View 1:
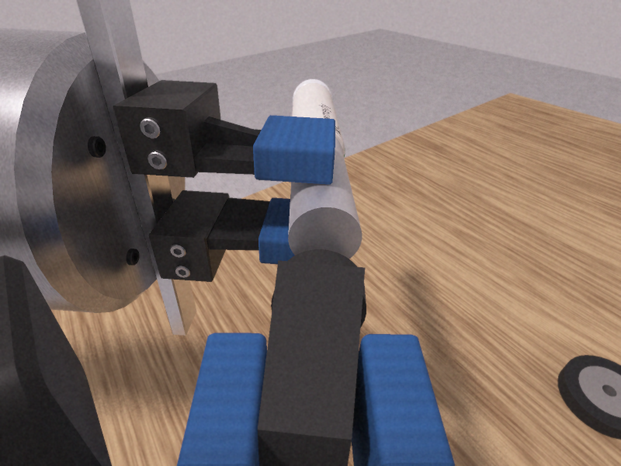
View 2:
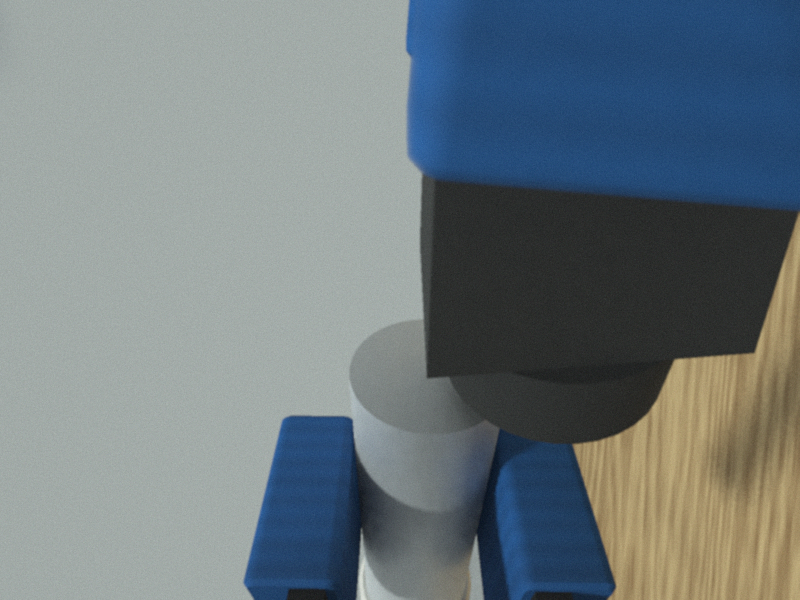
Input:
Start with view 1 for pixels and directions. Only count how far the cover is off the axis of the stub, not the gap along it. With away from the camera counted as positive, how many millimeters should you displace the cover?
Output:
-12.6 mm
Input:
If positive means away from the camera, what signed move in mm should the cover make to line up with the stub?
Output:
-12.6 mm
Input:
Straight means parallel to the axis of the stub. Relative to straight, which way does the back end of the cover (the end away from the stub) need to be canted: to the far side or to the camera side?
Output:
Far side
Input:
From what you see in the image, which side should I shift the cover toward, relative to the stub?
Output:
The right
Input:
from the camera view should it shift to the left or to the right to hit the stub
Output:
to the right
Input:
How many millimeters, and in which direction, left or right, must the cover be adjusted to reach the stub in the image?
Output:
2.0 mm, right
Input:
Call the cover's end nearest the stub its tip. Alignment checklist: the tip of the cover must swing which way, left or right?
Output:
left
